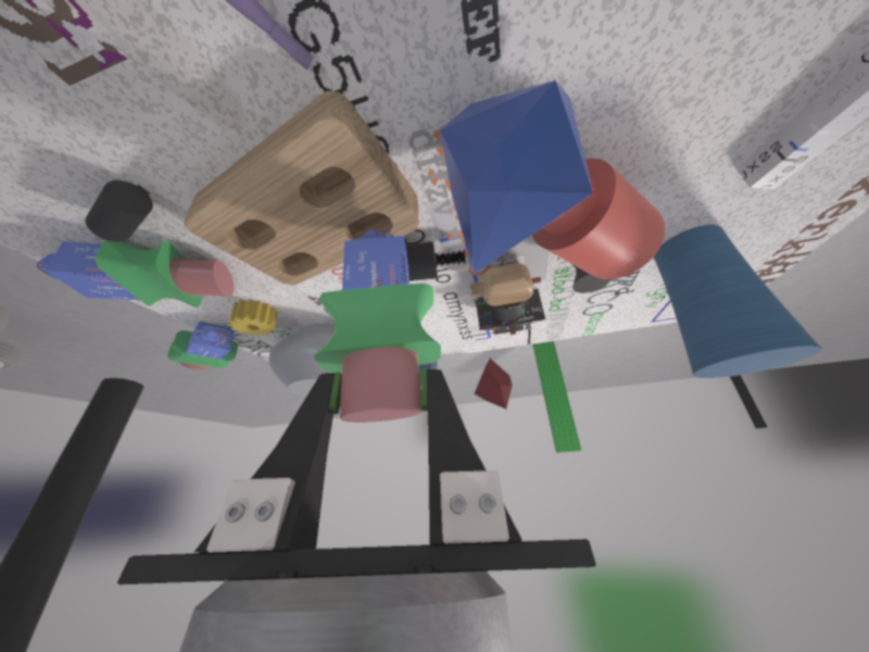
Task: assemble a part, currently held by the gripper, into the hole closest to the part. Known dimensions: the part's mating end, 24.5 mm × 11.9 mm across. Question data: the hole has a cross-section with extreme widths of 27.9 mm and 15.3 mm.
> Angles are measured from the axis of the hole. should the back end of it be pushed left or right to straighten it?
left

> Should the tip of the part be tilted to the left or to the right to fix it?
The tip should be tilted to the right.

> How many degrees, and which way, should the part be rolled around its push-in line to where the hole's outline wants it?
28° counterclockwise.

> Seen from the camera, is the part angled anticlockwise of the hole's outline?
No

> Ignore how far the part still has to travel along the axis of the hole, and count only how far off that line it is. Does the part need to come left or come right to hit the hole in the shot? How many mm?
Left, 5.0 mm

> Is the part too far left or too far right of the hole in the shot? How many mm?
Right, 5.0 mm

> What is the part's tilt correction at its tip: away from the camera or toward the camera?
The tip needs 4° toward the camera.

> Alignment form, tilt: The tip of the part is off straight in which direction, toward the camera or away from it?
The tip is off straight by 4° away from the camera.
